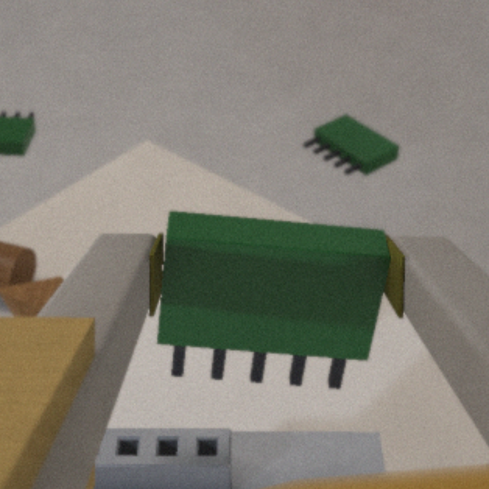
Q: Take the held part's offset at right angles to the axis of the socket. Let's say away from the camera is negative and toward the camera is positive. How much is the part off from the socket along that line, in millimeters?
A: -6 mm
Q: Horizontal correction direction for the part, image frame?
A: left
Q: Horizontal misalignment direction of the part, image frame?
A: right
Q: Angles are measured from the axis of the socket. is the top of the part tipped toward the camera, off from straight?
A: no
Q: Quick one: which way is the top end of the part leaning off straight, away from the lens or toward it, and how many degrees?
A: Away from the lens, 5°
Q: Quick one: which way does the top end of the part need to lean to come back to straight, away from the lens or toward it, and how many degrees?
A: Toward the lens, 5°
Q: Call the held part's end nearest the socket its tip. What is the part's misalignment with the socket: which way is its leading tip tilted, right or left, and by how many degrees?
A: Left, 6 degrees
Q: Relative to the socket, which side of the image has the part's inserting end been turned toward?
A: Left
